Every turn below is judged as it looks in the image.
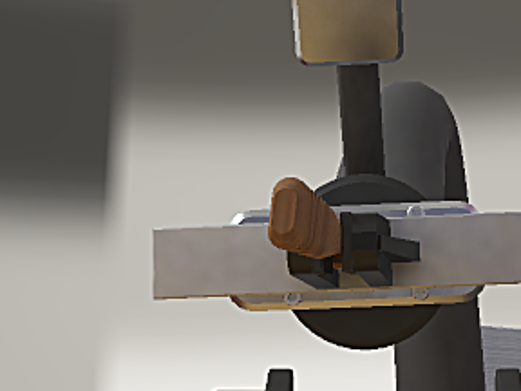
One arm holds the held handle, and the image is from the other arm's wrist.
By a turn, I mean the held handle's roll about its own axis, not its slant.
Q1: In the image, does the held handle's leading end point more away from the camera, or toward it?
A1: Toward
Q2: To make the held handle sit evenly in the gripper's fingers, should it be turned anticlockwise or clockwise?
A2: Anticlockwise
